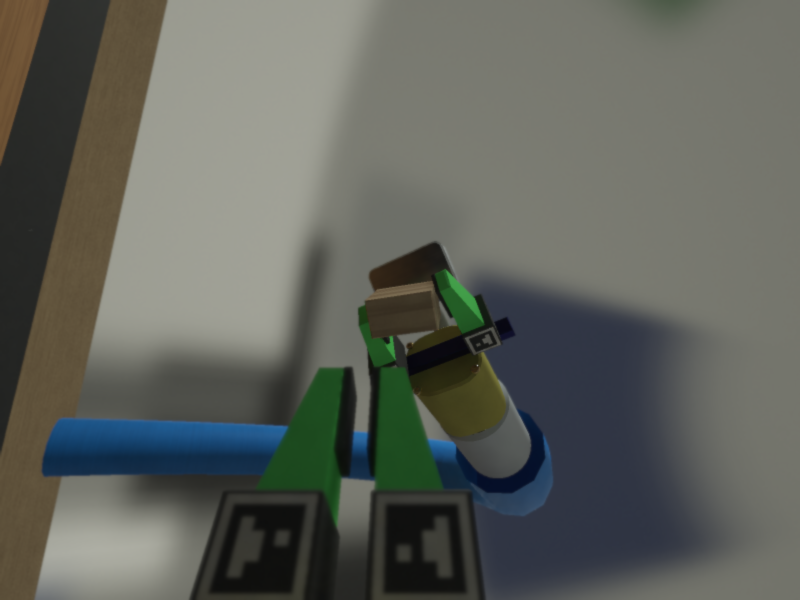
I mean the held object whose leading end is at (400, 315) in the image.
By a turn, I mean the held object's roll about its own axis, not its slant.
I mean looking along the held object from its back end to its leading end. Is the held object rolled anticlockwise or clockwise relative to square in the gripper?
Anticlockwise
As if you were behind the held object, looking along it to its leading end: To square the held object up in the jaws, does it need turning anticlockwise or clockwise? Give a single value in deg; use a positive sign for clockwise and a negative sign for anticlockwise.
15
